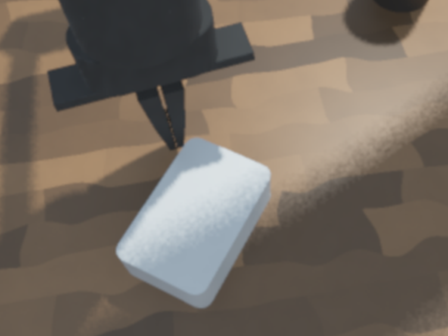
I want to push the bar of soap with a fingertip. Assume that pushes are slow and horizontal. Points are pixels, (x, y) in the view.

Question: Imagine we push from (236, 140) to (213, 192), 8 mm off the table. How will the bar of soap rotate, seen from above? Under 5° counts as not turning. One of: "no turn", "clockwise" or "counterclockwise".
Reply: no turn

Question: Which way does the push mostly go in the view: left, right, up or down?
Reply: down
